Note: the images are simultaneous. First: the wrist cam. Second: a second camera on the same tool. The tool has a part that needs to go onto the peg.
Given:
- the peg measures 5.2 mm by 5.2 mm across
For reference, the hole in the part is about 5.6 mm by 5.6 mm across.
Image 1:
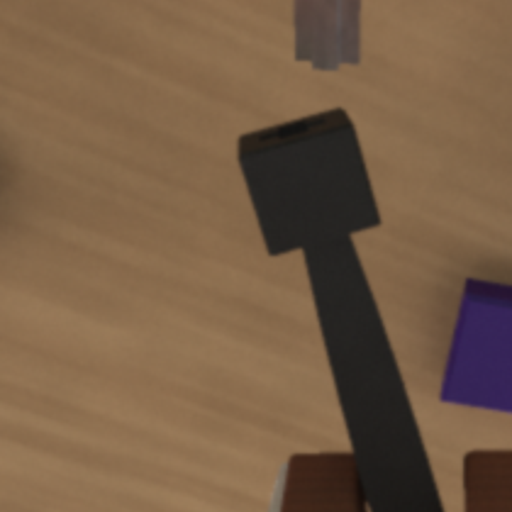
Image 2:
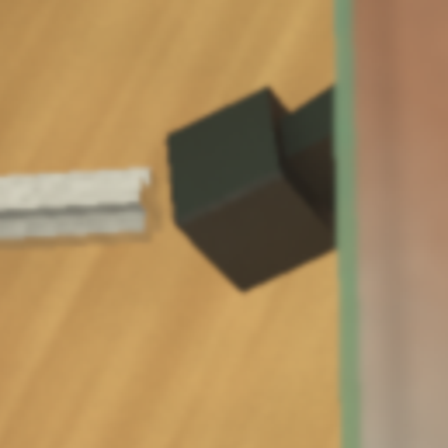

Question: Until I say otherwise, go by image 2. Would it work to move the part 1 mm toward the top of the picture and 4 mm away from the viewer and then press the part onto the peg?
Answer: Not yet. Tilt the part's tail end 21° toward the bottom of the picture and 4° away from the viewer, pivoting on its leading end. Roll it 13° anticlockwise, as seen from its tail end. Then make that move, and slide it straight on.
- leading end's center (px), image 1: (292, 129)
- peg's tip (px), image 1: (329, 57)
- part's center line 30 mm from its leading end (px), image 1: (387, 446)
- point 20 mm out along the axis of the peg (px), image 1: (331, 266)
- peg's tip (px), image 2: (151, 204)
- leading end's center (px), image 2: (202, 215)
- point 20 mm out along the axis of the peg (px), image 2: (414, 190)
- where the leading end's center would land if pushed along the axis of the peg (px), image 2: (134, 219)
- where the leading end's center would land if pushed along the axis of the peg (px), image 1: (290, 70)
